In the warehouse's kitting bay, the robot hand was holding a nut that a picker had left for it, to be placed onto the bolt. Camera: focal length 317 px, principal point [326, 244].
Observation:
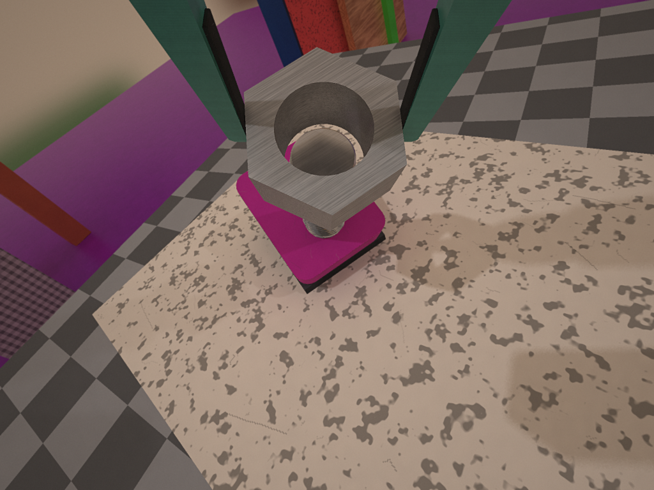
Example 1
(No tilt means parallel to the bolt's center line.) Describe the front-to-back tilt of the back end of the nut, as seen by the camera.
Leaning toward the camera

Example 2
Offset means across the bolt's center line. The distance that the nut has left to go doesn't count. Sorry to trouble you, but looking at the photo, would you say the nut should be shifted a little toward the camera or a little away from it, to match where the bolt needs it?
away
